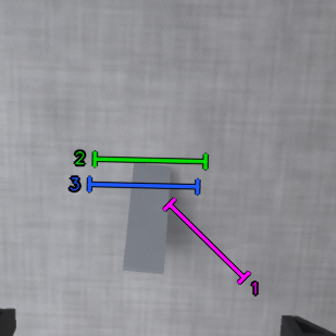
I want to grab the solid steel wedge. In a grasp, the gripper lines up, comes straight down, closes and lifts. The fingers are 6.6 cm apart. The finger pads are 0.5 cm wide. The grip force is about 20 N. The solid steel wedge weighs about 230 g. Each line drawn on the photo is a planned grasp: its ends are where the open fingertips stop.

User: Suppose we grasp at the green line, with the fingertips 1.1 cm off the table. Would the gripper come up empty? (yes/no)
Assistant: yes
